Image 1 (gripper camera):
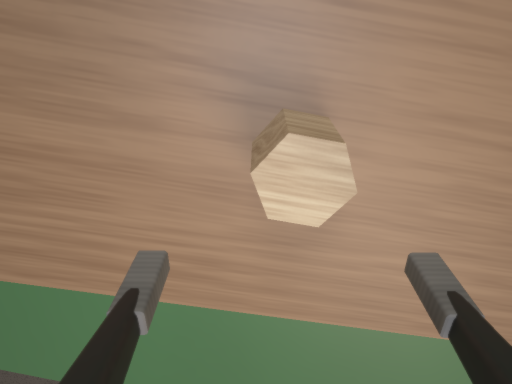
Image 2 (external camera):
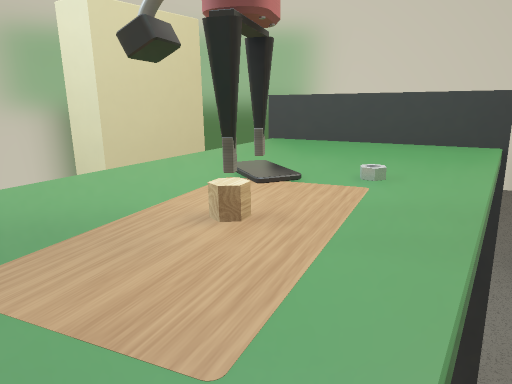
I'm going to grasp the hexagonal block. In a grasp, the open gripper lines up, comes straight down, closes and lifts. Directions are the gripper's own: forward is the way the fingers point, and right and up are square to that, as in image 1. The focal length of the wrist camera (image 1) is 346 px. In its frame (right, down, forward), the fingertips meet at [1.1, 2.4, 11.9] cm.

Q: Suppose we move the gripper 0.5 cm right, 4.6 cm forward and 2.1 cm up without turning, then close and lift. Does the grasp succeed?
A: Yes

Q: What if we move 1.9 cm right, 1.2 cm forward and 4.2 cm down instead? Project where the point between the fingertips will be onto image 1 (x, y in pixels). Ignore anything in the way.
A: [325, 322]

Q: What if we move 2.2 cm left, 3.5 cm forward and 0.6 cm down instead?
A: [231, 221]
